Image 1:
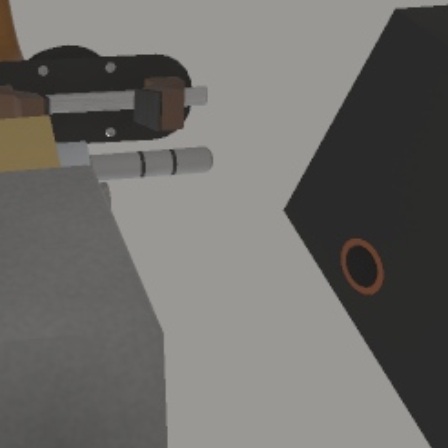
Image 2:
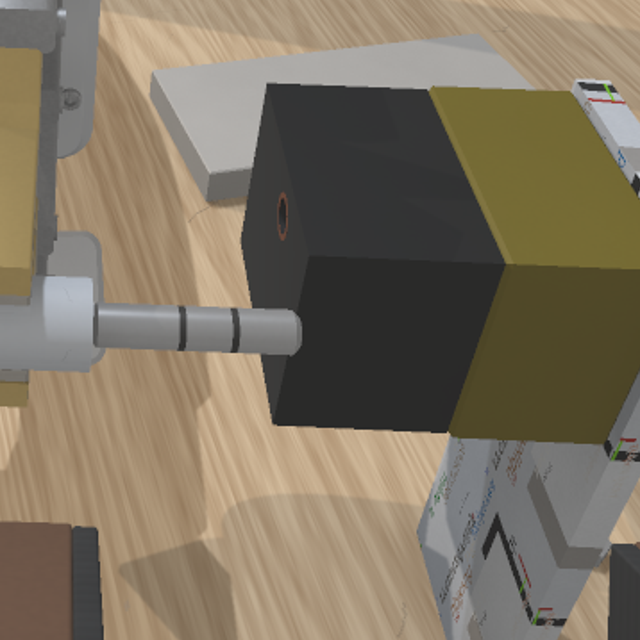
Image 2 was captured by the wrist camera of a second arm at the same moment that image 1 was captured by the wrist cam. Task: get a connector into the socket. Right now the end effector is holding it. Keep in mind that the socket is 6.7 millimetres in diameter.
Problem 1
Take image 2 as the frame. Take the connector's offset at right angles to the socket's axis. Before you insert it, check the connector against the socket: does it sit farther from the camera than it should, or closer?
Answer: Closer
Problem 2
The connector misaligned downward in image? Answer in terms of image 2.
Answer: Yes
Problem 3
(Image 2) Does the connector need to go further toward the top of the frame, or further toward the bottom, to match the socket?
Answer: Further toward the top
